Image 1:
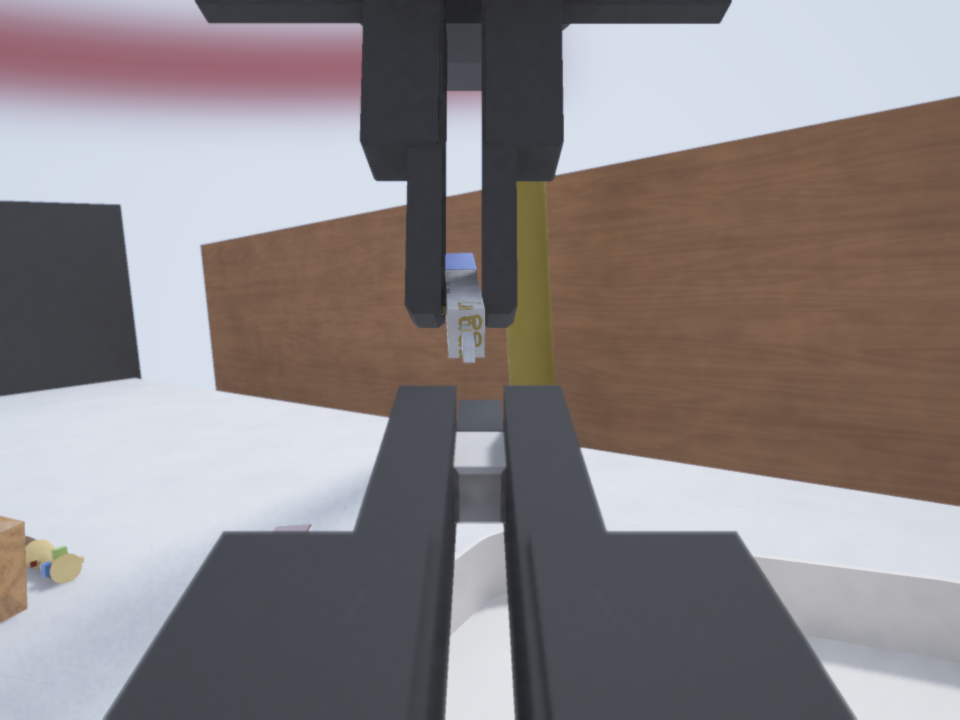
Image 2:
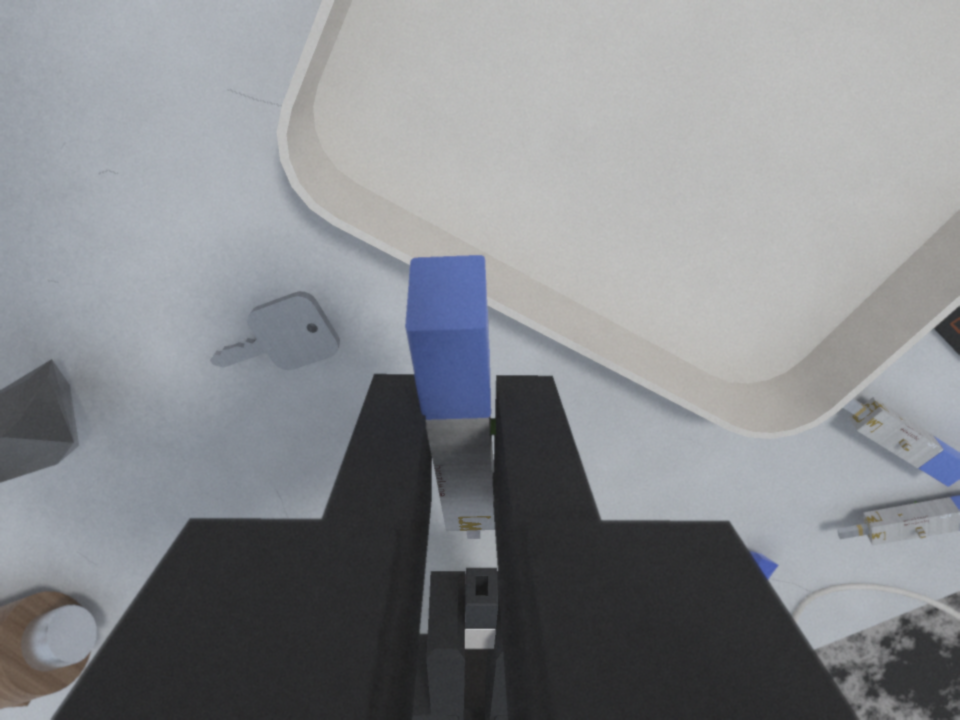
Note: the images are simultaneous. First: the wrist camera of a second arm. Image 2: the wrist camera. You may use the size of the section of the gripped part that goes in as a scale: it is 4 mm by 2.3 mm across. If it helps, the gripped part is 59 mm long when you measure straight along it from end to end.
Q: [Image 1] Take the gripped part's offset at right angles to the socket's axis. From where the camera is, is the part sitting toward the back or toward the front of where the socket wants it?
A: front
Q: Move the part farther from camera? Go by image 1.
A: Yes
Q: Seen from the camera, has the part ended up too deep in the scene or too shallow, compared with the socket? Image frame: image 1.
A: Too shallow
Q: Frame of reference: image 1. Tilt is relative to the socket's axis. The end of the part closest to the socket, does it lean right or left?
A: It leans right.
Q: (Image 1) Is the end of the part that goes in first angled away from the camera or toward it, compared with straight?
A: away
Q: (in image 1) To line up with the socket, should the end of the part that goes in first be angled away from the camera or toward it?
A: toward
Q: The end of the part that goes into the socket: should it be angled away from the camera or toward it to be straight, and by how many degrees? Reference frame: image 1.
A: Toward the camera, 4°
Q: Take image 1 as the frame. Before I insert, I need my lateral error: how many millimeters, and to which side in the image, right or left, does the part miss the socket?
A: 2.2 mm, left
